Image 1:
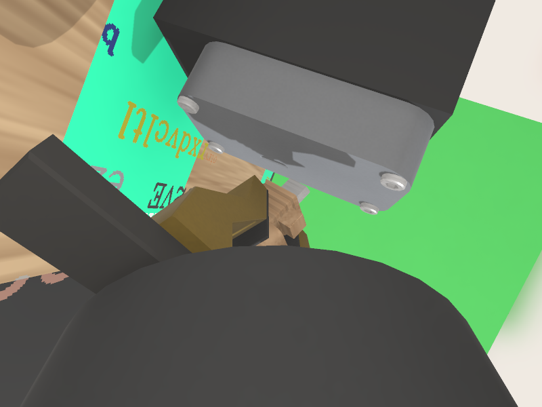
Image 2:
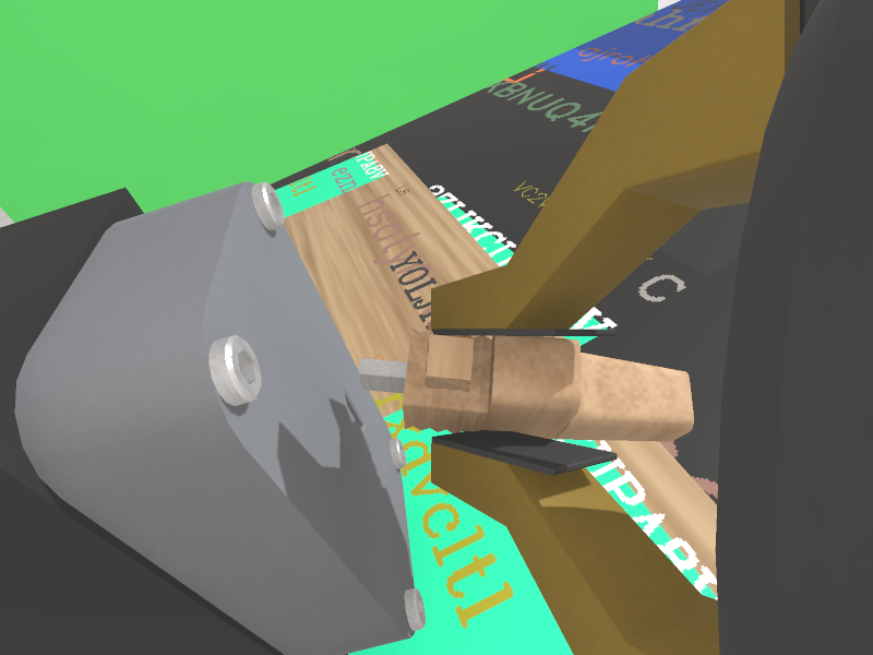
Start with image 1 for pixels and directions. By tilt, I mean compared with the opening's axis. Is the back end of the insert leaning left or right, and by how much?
Left, 19°
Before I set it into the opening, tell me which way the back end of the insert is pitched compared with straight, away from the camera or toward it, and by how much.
Toward the camera by 10°
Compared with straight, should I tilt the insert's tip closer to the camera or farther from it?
Closer to the camera.
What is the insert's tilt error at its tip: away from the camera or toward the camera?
The tip is off by 10° away from the camera.
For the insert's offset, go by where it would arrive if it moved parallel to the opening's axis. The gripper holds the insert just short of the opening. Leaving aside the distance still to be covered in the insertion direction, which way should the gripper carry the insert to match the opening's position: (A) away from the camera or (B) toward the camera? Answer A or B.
A
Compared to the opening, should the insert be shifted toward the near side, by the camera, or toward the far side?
Toward the far side, 6 mm.
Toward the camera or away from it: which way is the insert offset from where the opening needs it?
Toward
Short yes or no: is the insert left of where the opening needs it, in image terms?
No
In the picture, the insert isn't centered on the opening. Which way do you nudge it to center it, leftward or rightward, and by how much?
Leftward, 11 mm
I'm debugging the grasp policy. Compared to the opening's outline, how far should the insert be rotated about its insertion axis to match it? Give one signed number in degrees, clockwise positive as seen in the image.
23°
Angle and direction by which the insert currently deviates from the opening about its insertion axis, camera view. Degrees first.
23° counterclockwise
